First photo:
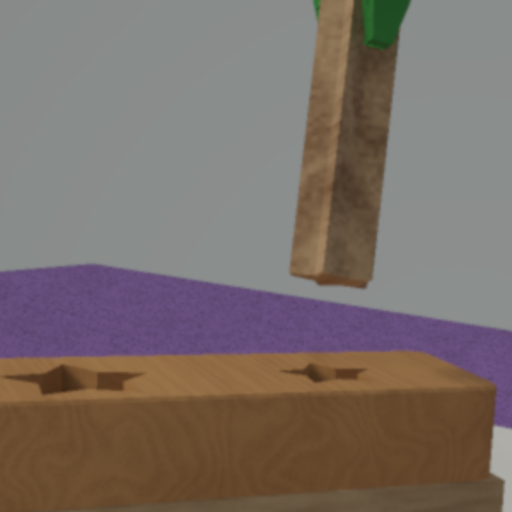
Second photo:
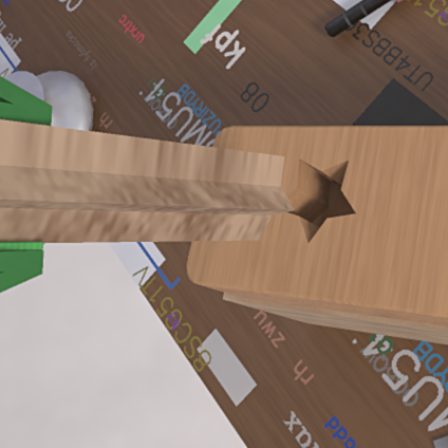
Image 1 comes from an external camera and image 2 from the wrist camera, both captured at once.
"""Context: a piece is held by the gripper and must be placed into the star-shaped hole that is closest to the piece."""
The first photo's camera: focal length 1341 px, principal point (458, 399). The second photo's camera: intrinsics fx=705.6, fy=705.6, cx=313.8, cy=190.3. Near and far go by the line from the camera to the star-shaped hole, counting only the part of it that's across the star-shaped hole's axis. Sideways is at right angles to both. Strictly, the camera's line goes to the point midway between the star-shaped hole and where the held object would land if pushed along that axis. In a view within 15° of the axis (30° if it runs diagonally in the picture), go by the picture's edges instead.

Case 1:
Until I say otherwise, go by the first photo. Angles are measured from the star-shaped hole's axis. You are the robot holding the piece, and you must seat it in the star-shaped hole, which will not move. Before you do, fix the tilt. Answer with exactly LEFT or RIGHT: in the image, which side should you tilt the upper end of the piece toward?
LEFT
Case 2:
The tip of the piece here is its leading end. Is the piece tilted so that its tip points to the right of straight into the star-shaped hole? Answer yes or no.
no
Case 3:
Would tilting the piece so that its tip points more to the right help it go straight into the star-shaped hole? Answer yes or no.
yes
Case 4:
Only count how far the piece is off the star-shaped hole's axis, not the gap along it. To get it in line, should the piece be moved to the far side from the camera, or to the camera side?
To the camera side, 6.1 mm.
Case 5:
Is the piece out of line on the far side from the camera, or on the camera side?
On the far side from the camera, 6.1 mm.
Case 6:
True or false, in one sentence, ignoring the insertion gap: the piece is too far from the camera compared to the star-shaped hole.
True, it is too far from the camera.
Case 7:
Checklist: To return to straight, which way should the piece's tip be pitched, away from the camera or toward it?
The tip should be pitched 17° away from the camera.
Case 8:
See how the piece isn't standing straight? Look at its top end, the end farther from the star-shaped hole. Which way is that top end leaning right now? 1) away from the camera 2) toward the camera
1
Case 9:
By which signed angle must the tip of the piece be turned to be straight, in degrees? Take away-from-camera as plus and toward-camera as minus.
+17°
